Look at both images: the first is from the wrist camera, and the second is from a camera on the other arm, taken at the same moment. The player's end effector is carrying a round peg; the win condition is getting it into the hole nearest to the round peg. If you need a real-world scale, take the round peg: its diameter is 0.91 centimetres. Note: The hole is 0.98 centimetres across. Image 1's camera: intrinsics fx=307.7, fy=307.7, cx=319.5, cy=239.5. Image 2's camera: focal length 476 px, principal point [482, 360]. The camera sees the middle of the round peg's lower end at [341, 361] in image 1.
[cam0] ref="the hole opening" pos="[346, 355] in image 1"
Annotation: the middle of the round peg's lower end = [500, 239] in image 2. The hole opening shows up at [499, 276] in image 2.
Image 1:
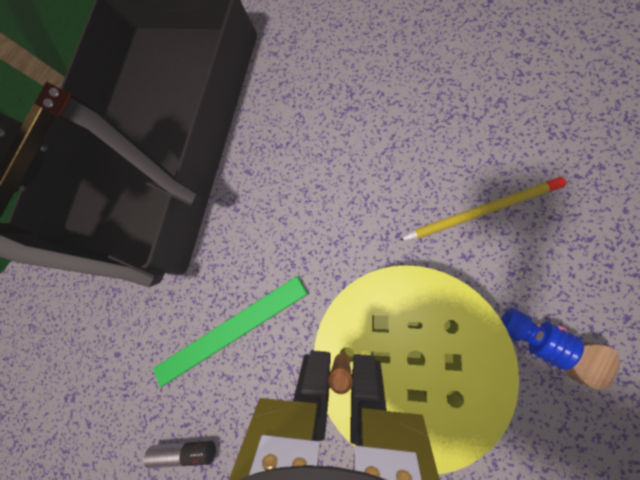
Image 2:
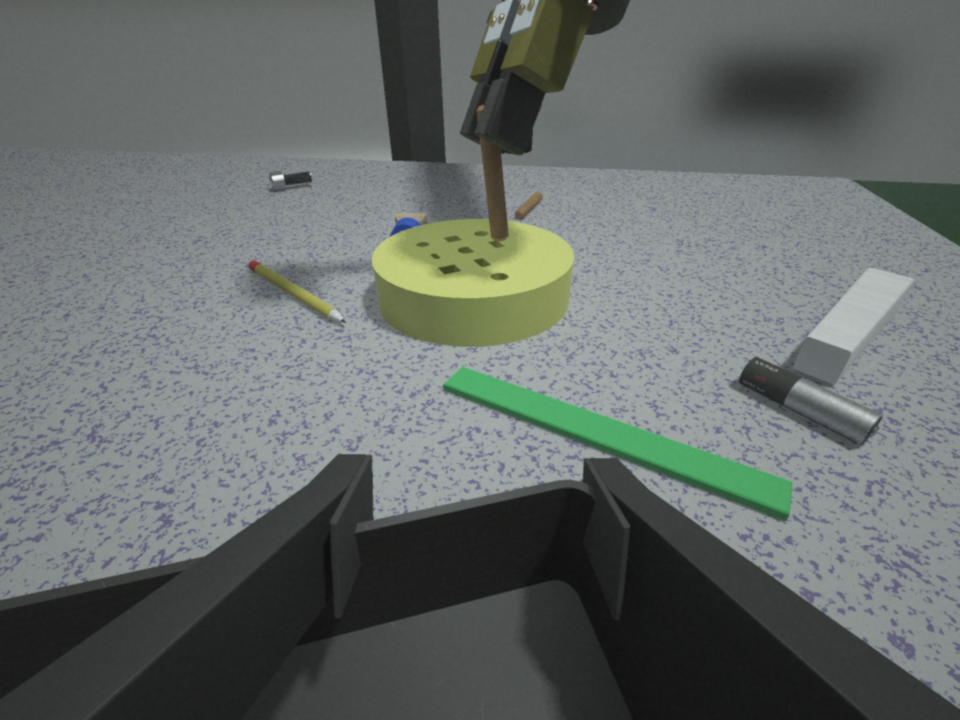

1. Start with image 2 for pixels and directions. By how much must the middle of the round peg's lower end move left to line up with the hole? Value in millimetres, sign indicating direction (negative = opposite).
0
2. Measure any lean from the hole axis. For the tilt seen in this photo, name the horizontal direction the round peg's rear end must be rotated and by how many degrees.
Right, 6.5°
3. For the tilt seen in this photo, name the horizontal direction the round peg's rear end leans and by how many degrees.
Left, 6.5°
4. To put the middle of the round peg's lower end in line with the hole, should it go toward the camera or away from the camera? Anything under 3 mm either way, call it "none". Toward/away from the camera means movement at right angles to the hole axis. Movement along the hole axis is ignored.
none
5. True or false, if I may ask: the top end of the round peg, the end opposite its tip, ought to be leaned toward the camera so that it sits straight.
True
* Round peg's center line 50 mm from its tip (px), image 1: [340, 377]
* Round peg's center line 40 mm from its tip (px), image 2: [491, 154]
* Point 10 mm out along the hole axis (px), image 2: [499, 258]
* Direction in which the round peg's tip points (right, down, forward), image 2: [0.12, 0.87, 0.48]
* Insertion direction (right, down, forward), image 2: [0.01, 0.82, 0.57]
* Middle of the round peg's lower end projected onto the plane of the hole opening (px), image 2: [499, 276]
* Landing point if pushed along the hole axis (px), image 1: [346, 355]
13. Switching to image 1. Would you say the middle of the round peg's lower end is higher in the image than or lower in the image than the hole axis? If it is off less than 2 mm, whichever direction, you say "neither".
neither
